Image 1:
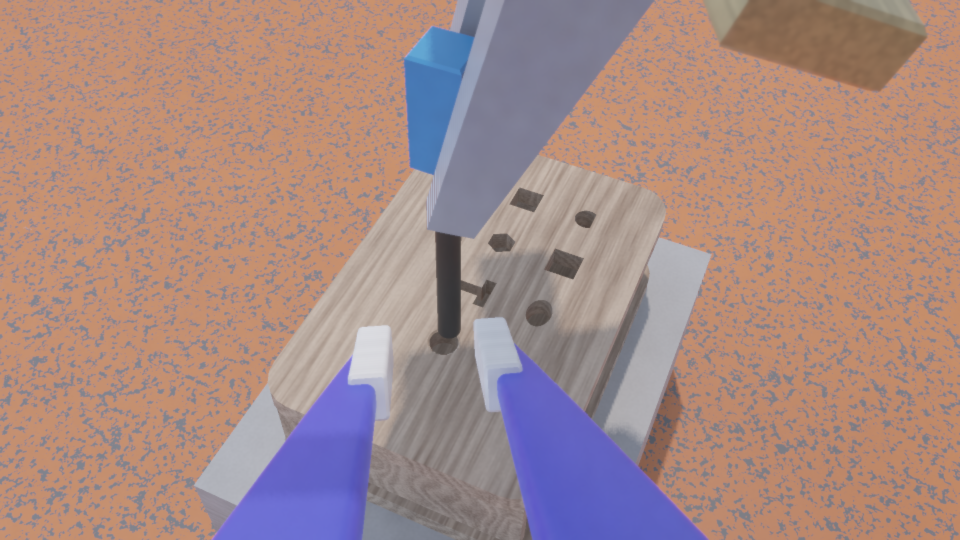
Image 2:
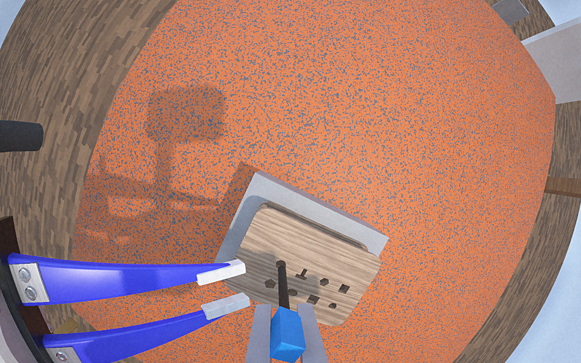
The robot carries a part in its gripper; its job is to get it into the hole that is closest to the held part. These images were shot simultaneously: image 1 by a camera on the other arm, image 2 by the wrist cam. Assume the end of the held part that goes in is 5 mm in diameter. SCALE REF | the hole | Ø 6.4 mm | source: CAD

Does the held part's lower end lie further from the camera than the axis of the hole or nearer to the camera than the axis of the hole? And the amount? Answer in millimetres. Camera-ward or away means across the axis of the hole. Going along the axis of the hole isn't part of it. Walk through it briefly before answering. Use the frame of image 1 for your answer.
Image 1: tip at (449, 330), hole at (443, 341)
Image 2: tip at (281, 268), hole at (280, 264)
Let g be the gap along the axis, d the offset away from image 1's camera, and s the offset to the right in image 1
s ≈ 1.2 mm
In image 1 it looks 2.2 mm out along the axis: 0.59 g + 0.81 d = 2.2
In image 2 it looks 0.6 mm across the axis (right is positive): 1.0 d - 0.02 s = 0.6
Solving: g = 2.9 mm, d = 0.6 mm
Final answer: further, 0.6 mm
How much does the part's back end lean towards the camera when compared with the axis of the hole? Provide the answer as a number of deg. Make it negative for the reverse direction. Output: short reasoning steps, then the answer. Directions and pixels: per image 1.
Tip at (449, 330)
50 mm back along its center line: (447, 155)
If it were straight, that would be at (447, 157)
The difference has a component of 1.4 px further from the camera
At about 3.92 px/mm, that's 1.4 / 3.92 = 0.4 mm
Its back end leans asin(0.4 / 50) = 0° that way
Final answer: 0
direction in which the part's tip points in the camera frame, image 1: [-0.02, 0.66, 0.76]
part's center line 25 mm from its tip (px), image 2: (283, 289)
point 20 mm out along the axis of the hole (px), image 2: (281, 280)
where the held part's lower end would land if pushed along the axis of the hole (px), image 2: (281, 266)
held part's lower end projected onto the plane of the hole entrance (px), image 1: (449, 338)
